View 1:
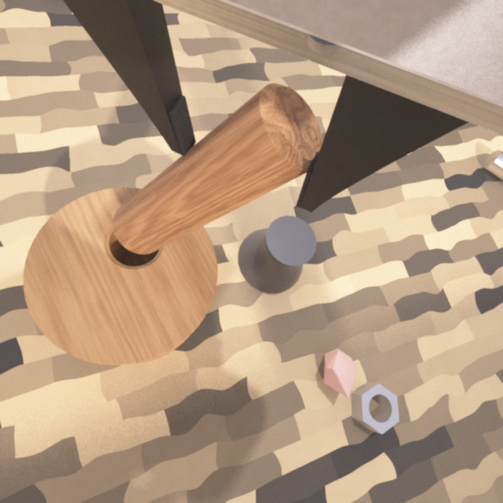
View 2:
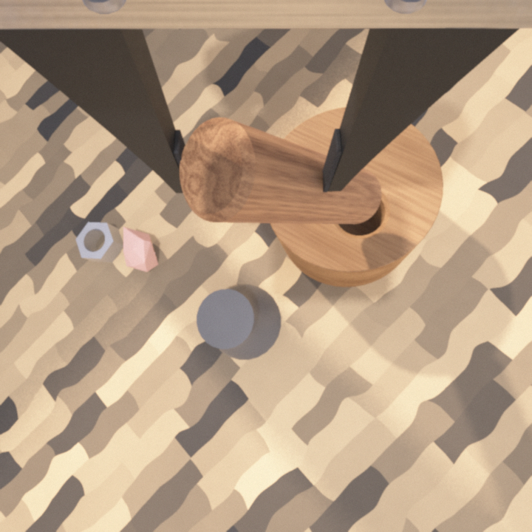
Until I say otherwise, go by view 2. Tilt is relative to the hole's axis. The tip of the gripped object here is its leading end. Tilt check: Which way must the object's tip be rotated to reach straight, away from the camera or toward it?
The tip must be rotated 21° toward the camera.
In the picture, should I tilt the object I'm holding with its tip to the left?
Yes
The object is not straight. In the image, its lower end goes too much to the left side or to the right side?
right
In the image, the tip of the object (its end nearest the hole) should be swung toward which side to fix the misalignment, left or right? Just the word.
left
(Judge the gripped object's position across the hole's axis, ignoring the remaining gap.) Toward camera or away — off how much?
1.3 mm toward the camera.
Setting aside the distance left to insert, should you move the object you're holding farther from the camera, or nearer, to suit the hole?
Farther
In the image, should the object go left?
No
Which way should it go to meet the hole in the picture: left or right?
Right
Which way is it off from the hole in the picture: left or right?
Left
